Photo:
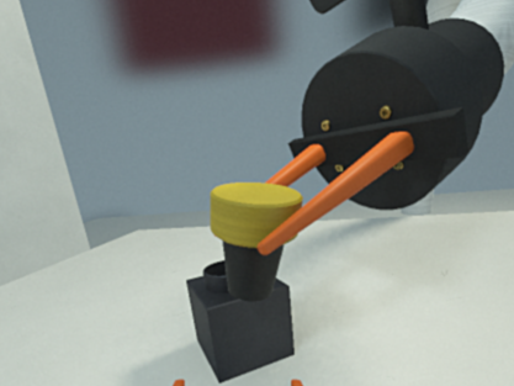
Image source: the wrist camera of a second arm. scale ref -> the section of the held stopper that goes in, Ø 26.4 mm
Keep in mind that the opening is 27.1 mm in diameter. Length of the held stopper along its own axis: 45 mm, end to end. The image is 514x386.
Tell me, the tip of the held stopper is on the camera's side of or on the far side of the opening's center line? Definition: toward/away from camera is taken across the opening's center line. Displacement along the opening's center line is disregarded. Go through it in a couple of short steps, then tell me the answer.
Tip at (250, 288), opening at (227, 267)
Gap along the axis ≈ 2.3 mm
Pushed straight in, it lands at (250, 293)
Its miss has a component of 28.4 px towards the camera
Scale that way ≈ 0.7 px/mm
Offset = 28.4 / 0.7 = 40.6 mm
Final answer: camera's side
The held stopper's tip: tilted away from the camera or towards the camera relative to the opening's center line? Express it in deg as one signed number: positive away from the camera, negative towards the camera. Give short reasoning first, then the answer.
If it were straight, the held stopper would be seen about 66° from end-on
It's seen about 58° from end-on
Its back end leans 66 - 58 = 8° towards the camera, so its tip points away from the camera
Final answer: 8
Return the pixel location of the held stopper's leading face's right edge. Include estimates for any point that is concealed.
(272, 288)
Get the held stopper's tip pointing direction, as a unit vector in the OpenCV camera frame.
[-0.04, 0.90, 0.44]
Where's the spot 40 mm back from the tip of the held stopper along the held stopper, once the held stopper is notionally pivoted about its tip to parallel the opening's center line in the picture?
(239, 202)
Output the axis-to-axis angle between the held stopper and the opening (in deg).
12°
